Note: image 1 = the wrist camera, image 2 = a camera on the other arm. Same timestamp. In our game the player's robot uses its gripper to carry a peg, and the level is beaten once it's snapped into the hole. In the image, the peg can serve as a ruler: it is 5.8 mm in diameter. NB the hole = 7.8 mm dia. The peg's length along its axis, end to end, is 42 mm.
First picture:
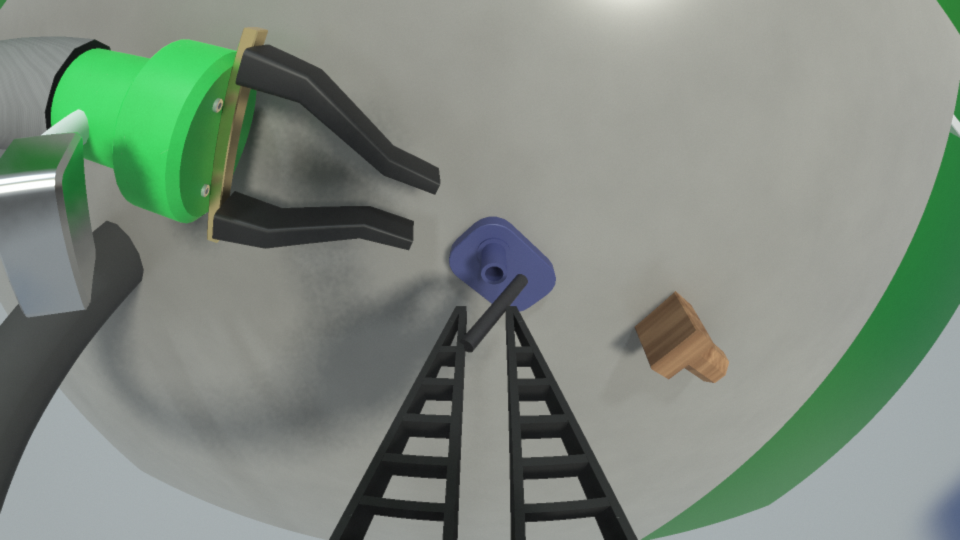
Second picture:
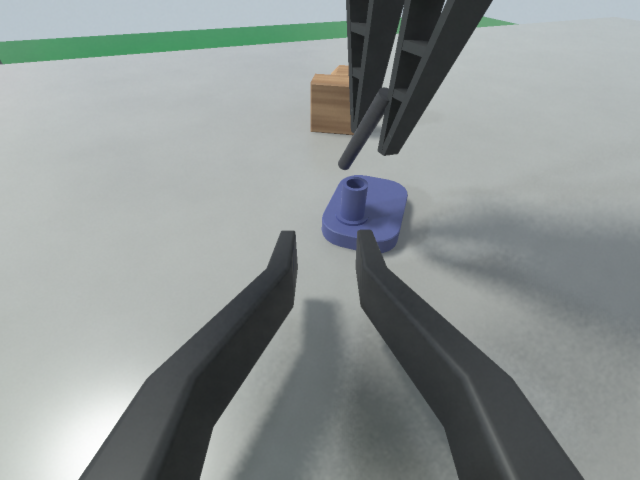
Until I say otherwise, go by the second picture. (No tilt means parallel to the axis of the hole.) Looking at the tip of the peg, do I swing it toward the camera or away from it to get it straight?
Toward
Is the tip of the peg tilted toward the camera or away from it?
away
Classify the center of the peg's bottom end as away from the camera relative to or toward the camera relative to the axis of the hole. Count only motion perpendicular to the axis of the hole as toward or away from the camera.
Away
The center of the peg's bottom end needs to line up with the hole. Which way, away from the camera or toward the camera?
Toward
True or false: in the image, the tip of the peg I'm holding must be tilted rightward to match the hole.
True
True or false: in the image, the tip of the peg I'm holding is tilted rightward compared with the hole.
False
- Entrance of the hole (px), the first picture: (494, 273)
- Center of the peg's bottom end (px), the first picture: (521, 279)
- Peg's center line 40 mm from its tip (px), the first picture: (470, 341)
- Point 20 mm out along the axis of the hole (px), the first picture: (495, 304)
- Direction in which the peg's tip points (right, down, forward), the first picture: [0.52, -0.51, 0.68]
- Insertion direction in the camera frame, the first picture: [0.02, -0.57, 0.82]
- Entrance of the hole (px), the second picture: (355, 183)
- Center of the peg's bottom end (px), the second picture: (343, 164)
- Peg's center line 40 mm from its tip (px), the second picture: (383, 99)
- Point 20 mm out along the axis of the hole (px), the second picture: (359, 139)
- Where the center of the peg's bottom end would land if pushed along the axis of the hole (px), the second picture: (343, 170)
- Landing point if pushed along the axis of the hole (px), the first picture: (521, 275)
